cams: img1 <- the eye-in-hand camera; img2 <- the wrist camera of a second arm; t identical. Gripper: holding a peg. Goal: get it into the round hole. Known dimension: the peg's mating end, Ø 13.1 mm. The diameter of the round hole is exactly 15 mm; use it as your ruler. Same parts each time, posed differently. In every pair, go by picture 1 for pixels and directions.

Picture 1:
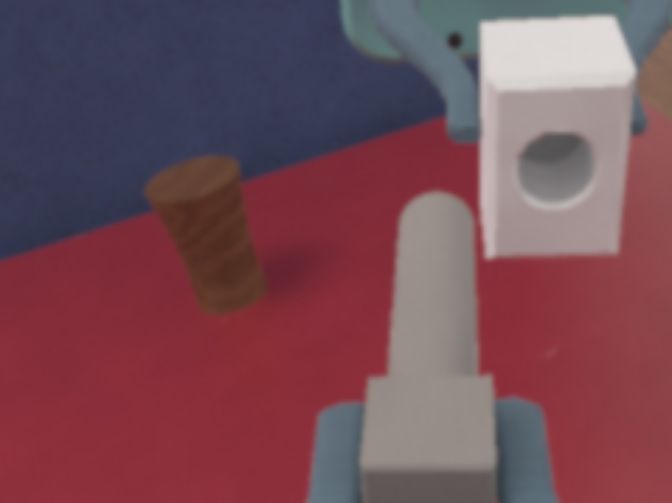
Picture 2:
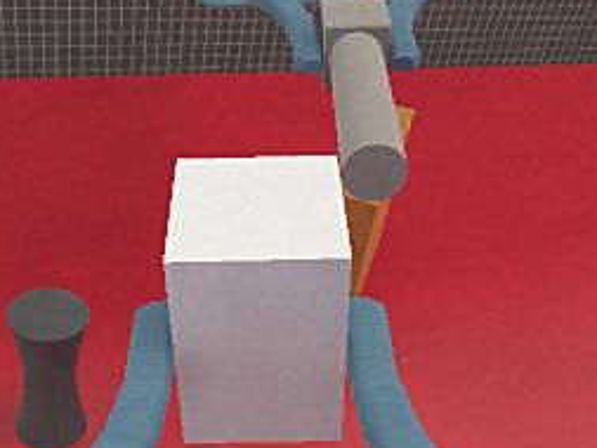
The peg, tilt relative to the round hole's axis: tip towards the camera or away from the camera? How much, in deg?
Away, 0.5°
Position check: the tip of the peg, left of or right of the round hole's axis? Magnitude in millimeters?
Left, 23 mm
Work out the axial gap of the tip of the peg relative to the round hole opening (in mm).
22 mm

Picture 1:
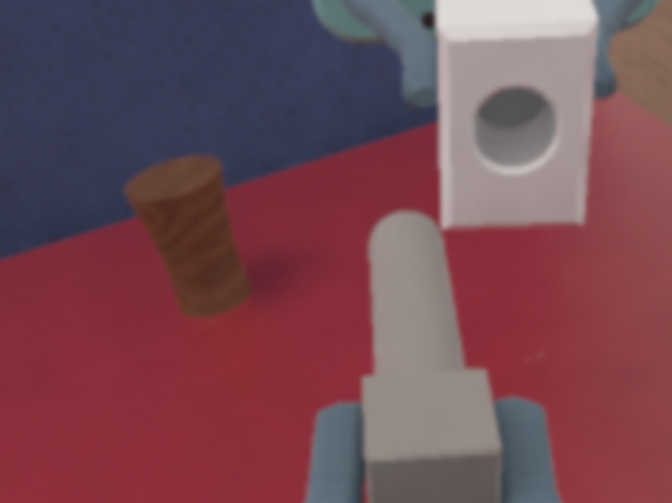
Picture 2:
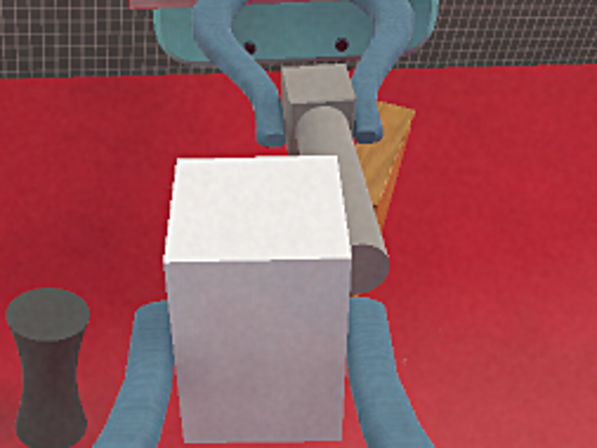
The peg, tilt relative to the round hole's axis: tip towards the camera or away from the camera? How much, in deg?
Away, 2.9°
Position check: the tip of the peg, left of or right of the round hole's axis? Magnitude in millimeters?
Left, 20 mm
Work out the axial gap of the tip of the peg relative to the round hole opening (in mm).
12 mm

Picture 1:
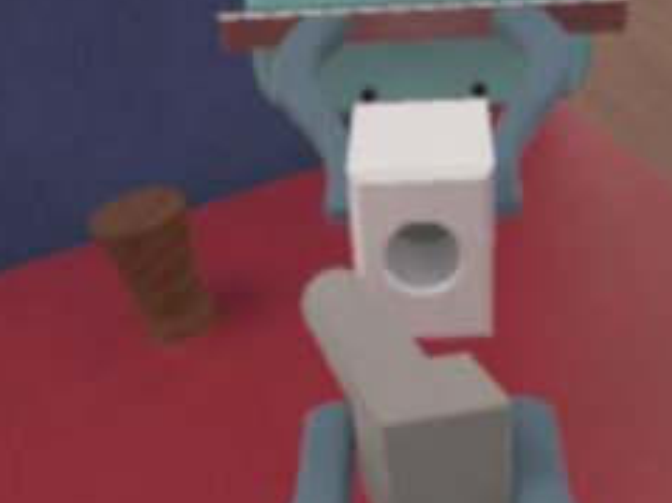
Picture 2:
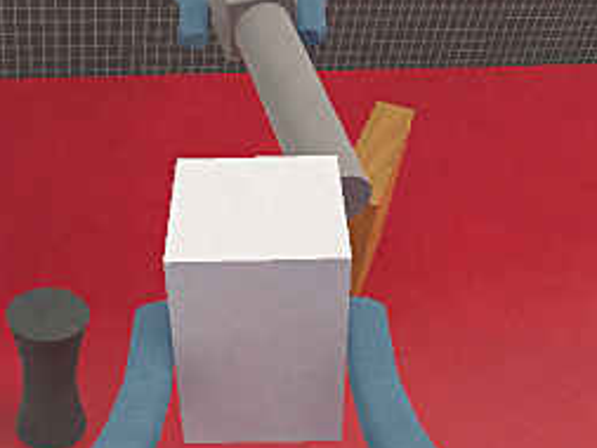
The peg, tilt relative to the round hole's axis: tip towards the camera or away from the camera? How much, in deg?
Away, 17.1°
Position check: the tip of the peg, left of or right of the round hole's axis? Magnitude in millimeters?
Left, 16 mm
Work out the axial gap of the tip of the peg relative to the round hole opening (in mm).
14 mm

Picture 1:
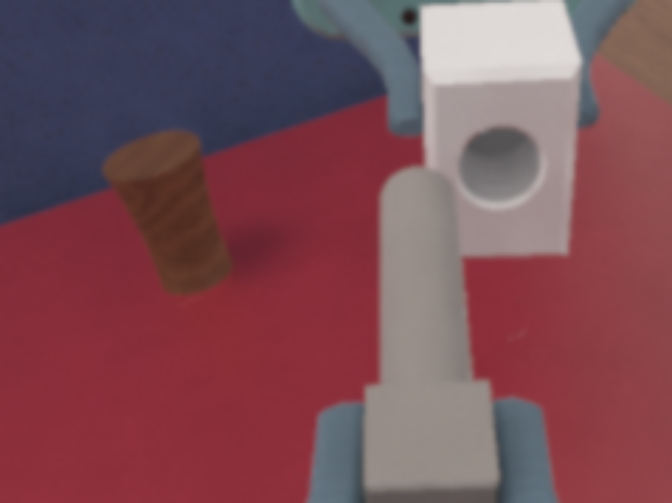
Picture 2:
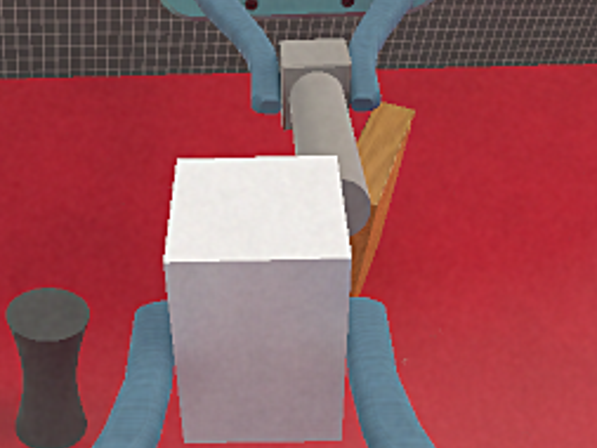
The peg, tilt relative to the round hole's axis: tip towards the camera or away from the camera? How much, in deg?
Towards, 3.7°
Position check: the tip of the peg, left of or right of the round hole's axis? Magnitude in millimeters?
Left, 15 mm
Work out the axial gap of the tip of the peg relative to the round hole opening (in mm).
10 mm

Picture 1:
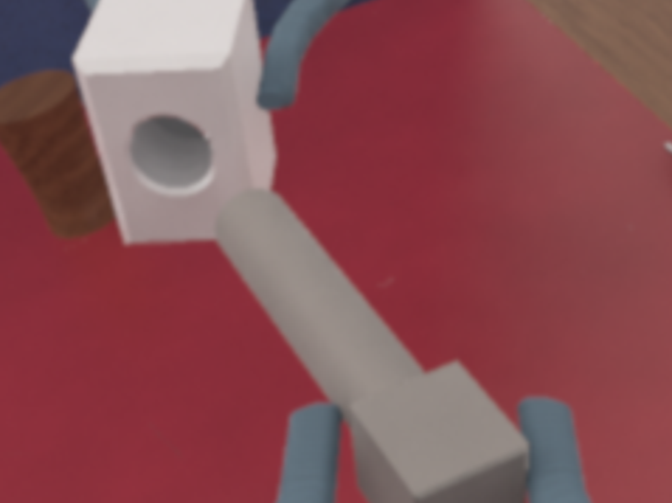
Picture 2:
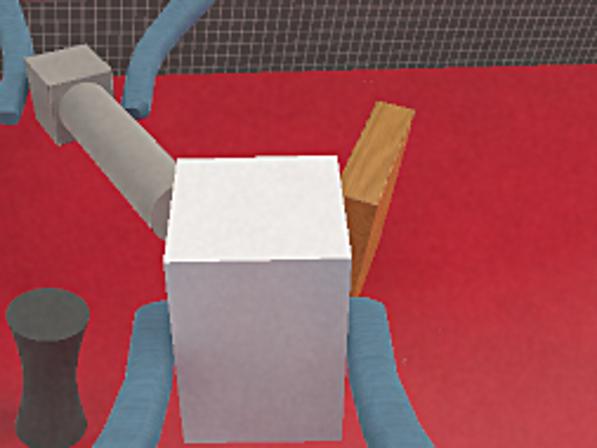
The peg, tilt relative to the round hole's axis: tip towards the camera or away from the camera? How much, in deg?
Away, 10.8°
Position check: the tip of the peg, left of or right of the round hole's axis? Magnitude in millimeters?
Right, 16 mm
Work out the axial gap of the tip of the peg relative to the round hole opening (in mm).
16 mm
